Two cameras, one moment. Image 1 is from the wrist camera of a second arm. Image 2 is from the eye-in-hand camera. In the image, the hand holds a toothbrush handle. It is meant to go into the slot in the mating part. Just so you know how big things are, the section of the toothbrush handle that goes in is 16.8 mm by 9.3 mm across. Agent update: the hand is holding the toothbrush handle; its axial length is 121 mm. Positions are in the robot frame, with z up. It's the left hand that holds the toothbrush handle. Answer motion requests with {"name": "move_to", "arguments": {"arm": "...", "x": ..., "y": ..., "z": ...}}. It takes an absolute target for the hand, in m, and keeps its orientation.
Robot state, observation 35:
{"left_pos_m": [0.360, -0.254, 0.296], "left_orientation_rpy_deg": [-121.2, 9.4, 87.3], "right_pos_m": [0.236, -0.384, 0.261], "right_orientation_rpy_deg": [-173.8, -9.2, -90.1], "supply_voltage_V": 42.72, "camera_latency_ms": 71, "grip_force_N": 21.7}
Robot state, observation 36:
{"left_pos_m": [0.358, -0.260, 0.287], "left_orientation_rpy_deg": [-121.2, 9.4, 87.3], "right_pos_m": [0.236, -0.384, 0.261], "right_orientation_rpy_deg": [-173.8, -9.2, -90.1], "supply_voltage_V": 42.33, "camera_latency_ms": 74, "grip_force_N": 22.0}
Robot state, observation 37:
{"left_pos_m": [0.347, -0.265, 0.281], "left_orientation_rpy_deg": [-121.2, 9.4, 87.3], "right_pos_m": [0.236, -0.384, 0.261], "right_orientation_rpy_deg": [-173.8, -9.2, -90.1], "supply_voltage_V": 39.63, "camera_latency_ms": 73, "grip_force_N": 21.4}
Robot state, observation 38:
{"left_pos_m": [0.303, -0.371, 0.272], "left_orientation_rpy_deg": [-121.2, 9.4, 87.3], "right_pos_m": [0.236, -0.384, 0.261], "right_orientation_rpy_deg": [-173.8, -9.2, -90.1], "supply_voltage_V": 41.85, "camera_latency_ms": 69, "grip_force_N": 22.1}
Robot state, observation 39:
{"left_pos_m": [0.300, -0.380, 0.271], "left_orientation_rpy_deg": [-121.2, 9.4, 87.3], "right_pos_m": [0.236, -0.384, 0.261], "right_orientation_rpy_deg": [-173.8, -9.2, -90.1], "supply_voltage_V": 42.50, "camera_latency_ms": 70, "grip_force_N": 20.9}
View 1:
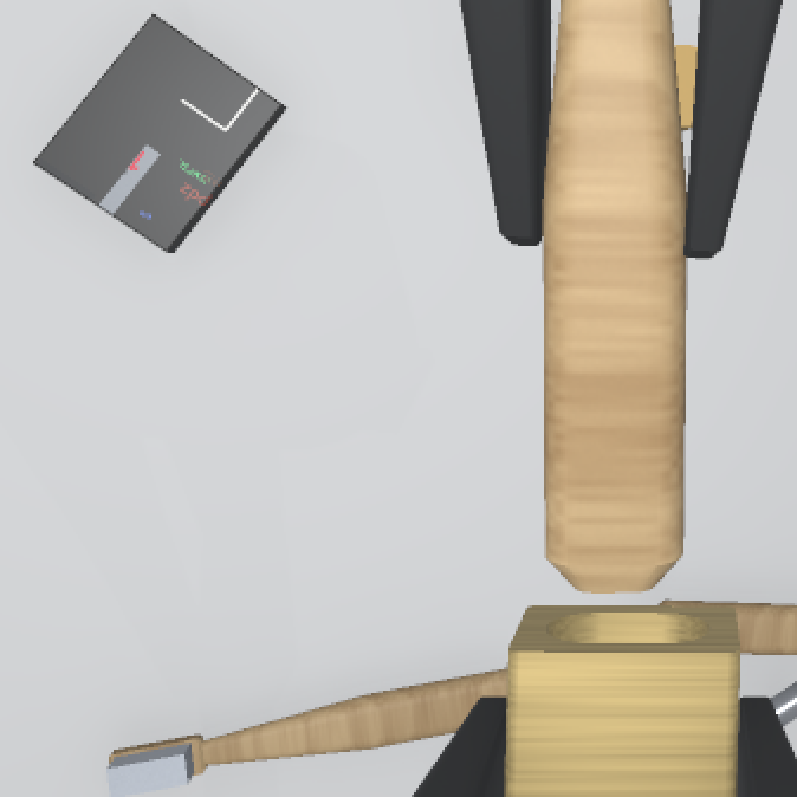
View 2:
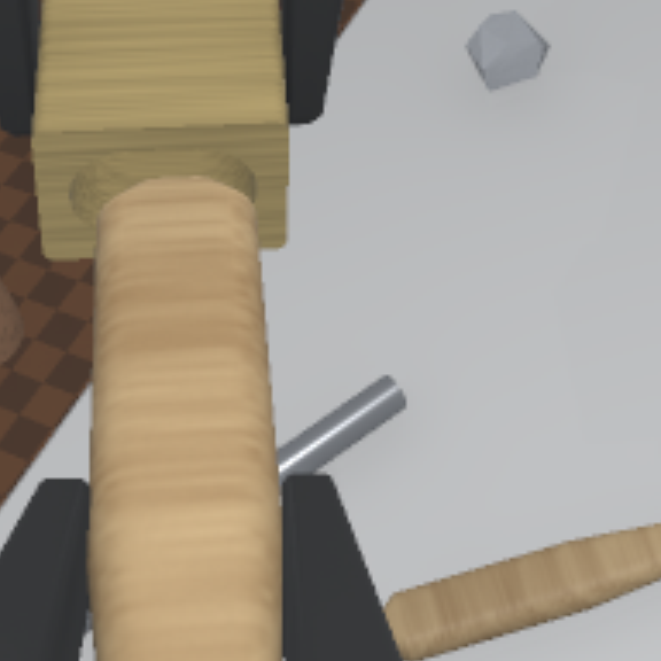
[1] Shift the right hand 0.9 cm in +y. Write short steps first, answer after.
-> Now at [0.236, -0.384, 0.261]
Move by [0.000, 0.009, 0.000]
x: 0.236 + 0.000 = 0.236
y: -0.384 + 0.009 = -0.375
z: 0.261 + 0.000 = 0.261
So: {"name": "move_to", "arguments": {"arm": "right", "x": 0.236, "y": -0.375, "z": 0.261}}
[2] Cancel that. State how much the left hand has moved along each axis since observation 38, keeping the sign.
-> [-0.003, -0.009, -0.001]
